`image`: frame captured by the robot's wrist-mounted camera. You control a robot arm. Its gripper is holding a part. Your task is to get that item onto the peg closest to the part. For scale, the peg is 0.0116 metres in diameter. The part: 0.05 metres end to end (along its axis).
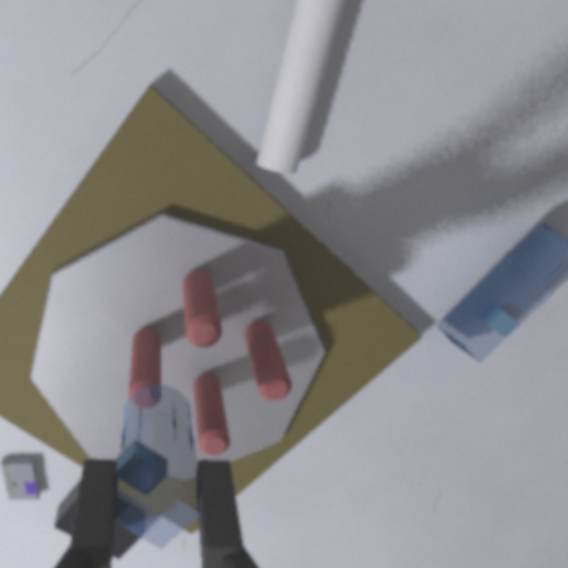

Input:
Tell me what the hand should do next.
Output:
Shift the part 4.2 mm left. Then push it straight on.
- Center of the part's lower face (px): x=157, y=413
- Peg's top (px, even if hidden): x=144, y=397
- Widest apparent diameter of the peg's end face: 22 px
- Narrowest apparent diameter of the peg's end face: 19 px
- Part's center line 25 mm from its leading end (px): x=157, y=459
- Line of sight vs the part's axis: 32.9 degrees
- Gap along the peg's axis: 9.2 mm
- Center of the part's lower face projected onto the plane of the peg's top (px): x=157, y=398
